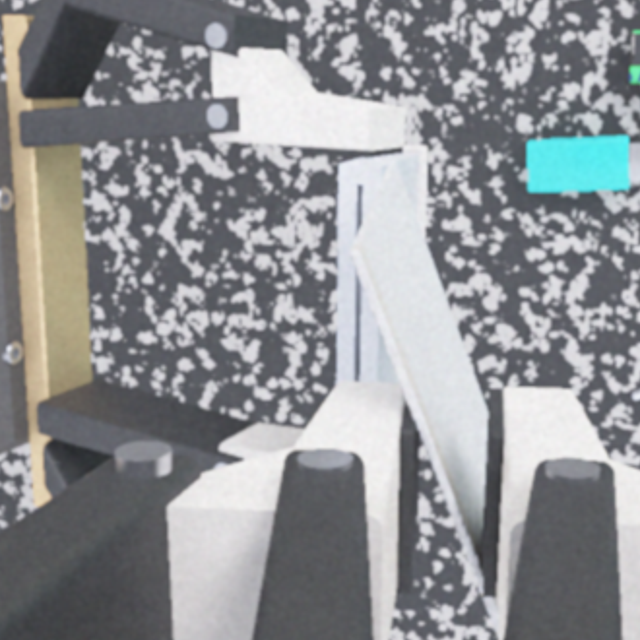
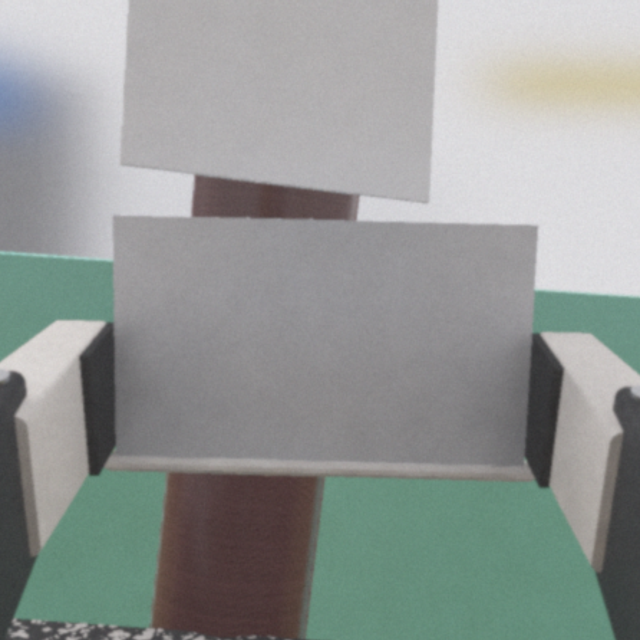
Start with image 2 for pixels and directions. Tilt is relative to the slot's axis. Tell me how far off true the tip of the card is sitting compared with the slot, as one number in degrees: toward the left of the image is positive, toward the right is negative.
2°

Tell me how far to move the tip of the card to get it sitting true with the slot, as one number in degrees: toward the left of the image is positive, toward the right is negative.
-2°

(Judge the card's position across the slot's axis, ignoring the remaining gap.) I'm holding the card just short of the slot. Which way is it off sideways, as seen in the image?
Left.

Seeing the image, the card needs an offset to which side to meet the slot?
The right

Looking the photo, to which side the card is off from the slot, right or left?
Left

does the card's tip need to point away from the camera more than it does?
yes

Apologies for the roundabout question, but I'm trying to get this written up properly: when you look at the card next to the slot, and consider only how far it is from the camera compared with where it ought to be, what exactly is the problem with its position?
It's too far from the camera

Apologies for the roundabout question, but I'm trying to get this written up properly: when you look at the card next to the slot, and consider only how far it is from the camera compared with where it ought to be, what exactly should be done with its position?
Move it closer to the camera

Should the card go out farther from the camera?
No
